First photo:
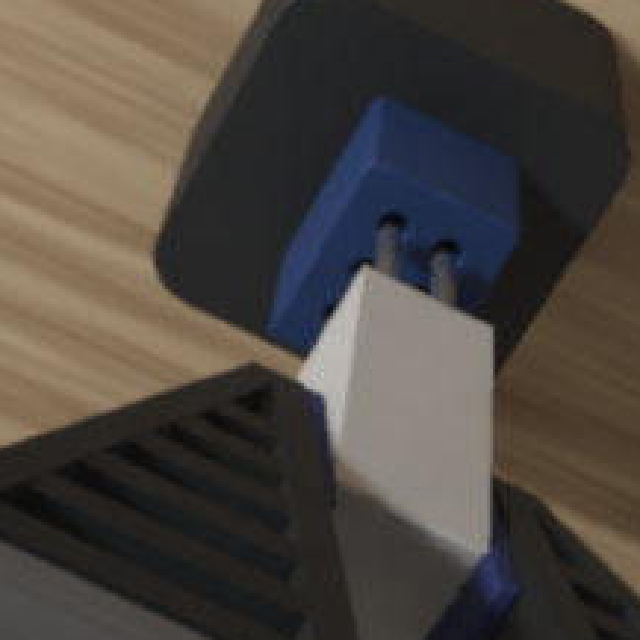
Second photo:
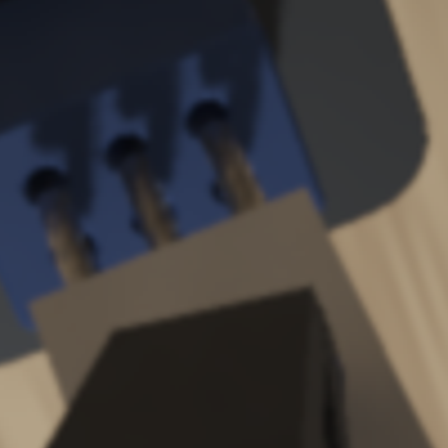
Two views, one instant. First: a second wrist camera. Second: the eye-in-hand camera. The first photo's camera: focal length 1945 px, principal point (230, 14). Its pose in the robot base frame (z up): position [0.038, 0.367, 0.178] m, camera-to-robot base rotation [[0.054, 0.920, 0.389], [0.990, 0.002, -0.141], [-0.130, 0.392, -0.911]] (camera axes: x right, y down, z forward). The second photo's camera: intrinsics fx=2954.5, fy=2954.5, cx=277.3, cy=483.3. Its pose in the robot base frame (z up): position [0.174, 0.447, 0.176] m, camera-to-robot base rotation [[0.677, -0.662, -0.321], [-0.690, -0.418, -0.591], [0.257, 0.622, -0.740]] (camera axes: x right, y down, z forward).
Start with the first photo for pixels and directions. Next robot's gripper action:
It's lined up and straight, so push it straight in.
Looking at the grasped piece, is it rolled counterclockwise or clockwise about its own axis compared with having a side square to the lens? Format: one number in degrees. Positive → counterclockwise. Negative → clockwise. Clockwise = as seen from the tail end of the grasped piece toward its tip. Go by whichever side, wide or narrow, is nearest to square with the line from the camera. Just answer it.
-22
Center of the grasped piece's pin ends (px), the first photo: (389, 294)
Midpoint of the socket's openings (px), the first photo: (392, 286)
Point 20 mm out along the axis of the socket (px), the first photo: (378, 423)
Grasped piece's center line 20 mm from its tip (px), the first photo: (373, 435)
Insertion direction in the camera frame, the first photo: [0.13, -0.39, 0.91]
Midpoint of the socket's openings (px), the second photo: (141, 184)
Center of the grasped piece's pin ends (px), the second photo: (148, 202)
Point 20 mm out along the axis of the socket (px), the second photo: (224, 389)
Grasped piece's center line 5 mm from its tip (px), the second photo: (169, 250)
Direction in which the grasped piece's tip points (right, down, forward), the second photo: [-0.26, -0.62, 0.74]
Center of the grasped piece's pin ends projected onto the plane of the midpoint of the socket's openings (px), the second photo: (142, 187)
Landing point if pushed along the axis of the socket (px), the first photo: (390, 285)
